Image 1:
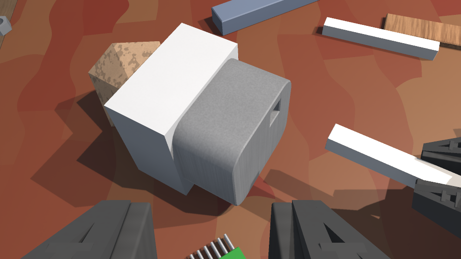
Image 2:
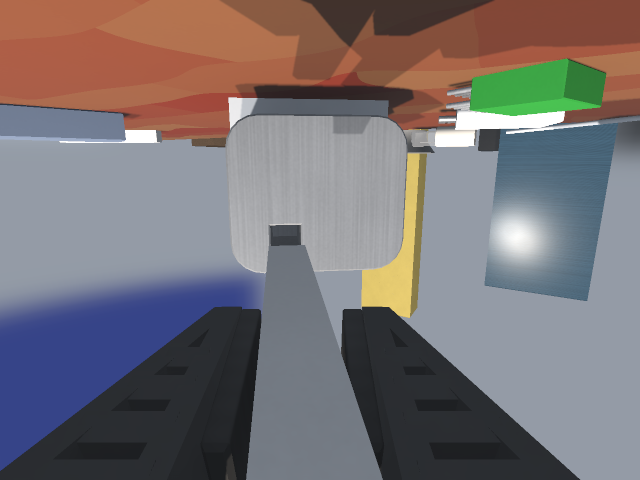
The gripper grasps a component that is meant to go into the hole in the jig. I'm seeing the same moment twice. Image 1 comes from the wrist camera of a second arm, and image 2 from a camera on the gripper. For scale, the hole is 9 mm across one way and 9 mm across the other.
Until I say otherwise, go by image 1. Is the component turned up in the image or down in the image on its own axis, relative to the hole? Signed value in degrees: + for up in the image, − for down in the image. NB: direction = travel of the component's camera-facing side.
0

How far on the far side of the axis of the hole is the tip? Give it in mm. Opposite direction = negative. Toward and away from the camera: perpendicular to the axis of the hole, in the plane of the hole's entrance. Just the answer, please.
0

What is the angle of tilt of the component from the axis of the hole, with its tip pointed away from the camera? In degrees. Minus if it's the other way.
0
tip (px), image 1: (329,136)
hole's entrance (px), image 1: (275,112)
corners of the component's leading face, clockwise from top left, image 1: (335,123), (332,134), (324,148), (327,138)
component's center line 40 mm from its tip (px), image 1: (430,179)
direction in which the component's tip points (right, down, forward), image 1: [-0.86, -0.40, 0.32]
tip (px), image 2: (287,262)
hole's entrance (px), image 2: (285,240)
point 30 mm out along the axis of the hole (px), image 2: (288,271)
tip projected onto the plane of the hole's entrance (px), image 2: (285,239)
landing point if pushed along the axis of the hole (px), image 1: (275,112)

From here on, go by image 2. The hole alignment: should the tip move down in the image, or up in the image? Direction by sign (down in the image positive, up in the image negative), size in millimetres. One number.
0
